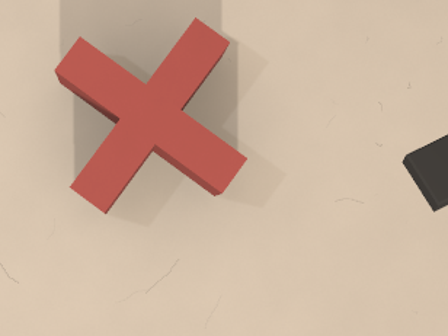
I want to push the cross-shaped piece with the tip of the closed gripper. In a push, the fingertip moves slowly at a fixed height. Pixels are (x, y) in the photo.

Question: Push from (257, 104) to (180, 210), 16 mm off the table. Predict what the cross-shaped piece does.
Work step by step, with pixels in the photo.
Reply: In the photo, it goes mostly down.
The center of mass is at (149, 119).
The push's line passes right of the center of mass.
Pushing down, right of the center of mass, turns it clockwise.
Answer: It slides, and turns clockwise by about 45° (seen from above).
